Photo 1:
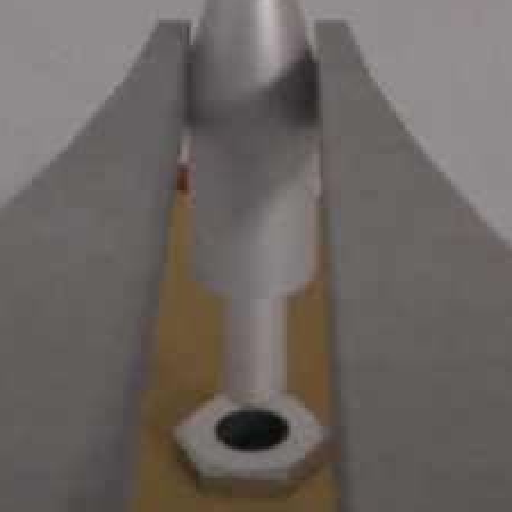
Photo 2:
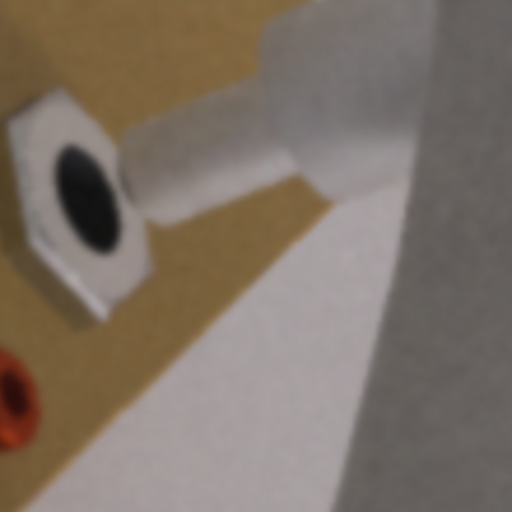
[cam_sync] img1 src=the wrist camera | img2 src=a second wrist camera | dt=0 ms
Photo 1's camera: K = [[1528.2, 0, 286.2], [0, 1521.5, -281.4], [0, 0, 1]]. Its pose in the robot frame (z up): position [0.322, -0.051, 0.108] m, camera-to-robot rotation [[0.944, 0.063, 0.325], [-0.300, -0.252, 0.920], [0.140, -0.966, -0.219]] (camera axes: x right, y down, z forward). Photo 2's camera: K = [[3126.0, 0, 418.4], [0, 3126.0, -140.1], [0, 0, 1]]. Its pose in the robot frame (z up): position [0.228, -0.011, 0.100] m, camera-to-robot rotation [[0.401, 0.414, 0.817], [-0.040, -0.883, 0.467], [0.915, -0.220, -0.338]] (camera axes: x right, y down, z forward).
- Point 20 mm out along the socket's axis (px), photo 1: (251, 199)
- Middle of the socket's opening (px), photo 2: (87, 199)
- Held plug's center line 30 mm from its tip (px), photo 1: (251, 42)
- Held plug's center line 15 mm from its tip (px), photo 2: (380, 81)
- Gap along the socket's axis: 0.0032 m
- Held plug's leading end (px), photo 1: (251, 394)
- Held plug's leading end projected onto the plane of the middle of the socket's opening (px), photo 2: (87, 201)
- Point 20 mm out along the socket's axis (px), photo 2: (410, 66)
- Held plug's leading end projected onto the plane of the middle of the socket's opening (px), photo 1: (252, 431)
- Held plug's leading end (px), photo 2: (137, 181)
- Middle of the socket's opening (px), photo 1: (252, 430)
